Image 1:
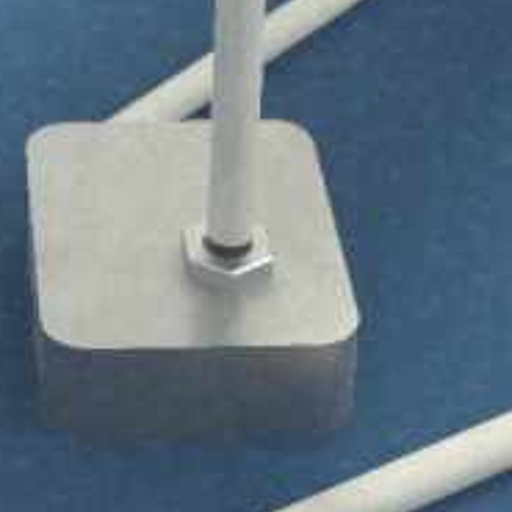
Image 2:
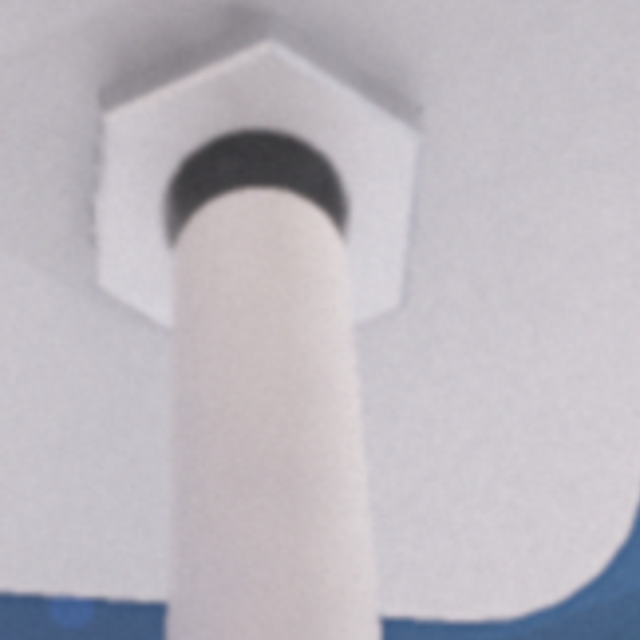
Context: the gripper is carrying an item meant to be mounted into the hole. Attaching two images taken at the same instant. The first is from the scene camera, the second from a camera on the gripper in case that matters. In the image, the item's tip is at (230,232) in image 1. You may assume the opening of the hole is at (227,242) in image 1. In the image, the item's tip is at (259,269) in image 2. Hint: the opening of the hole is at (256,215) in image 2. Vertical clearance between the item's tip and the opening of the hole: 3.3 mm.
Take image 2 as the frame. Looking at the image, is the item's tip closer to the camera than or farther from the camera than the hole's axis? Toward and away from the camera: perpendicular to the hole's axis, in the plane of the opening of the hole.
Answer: Farther
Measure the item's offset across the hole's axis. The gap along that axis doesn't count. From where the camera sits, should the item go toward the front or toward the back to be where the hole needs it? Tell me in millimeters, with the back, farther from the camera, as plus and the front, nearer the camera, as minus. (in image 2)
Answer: -1 mm
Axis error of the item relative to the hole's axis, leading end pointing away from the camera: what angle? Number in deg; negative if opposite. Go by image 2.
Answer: 0
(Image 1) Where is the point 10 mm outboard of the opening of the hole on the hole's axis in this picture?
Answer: (229,197)
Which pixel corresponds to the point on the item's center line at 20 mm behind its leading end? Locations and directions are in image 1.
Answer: (234,139)
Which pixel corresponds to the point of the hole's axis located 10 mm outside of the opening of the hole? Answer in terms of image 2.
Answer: (259,303)
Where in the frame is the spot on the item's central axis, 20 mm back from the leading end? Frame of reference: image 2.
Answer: (266,462)
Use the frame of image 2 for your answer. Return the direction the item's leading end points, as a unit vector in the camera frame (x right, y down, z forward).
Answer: [0.00, -0.46, 0.89]
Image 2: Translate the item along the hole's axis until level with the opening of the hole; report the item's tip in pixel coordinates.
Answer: (258,241)
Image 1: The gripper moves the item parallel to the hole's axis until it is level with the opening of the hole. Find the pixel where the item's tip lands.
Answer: (229,247)
